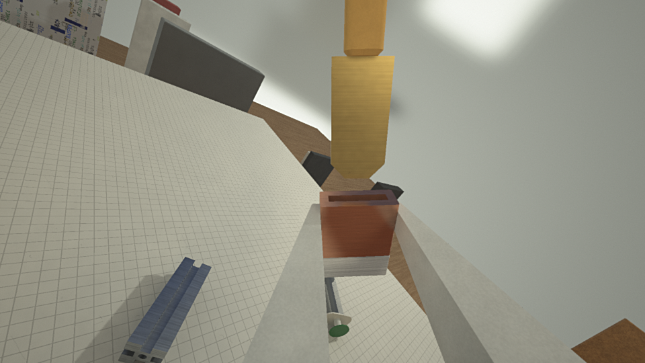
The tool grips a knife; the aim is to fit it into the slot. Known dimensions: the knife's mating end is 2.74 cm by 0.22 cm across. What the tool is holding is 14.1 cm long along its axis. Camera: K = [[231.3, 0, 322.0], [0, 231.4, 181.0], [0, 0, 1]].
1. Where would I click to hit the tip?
(356, 178)
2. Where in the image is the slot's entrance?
(357, 197)
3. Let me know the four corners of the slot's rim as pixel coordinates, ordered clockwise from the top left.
(328, 195), (385, 194), (388, 199), (328, 201)
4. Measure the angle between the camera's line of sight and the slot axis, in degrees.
57.4°
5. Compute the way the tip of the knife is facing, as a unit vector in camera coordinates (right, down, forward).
[0.01, 0.93, 0.37]
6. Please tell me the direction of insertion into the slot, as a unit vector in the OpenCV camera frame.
[0.00, 0.87, 0.48]
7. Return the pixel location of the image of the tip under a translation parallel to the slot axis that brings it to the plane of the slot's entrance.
(355, 191)
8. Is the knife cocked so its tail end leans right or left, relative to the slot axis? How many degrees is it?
left, 1.6°
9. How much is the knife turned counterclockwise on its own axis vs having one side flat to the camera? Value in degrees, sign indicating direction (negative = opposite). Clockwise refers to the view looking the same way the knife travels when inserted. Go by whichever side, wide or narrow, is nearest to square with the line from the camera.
8.9
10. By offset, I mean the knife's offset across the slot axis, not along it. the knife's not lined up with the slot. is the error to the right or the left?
to the left
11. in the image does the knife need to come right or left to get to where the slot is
right
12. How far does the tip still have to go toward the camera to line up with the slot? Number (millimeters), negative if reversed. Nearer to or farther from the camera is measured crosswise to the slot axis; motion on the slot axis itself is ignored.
6
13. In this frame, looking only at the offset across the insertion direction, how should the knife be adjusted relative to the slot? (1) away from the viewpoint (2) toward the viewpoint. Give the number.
2
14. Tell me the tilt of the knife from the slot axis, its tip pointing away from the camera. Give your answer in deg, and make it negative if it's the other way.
-7.3
